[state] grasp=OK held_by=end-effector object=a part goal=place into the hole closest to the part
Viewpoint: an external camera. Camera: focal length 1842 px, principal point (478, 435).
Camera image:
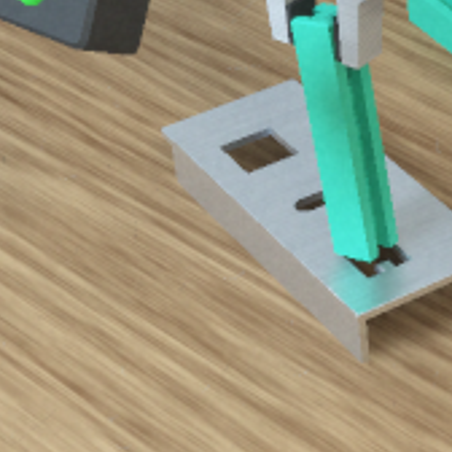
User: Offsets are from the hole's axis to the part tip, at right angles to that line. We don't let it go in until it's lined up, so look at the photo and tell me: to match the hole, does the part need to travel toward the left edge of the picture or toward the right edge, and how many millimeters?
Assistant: Toward the right edge, 2.9 mm
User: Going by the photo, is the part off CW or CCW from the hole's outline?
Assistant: It's off 20° CCW.
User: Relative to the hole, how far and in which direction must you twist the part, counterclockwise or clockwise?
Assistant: Twist it 20° clockwise.
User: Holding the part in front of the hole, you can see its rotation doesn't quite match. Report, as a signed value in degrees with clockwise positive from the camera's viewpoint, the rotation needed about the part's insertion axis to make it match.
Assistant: +20 degrees
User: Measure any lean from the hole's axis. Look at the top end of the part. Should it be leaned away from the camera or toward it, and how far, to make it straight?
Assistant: Toward the camera, 9 degrees
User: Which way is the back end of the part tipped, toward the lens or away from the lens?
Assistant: Away from the lens
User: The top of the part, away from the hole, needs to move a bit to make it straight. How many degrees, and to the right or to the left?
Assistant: 5° to the right
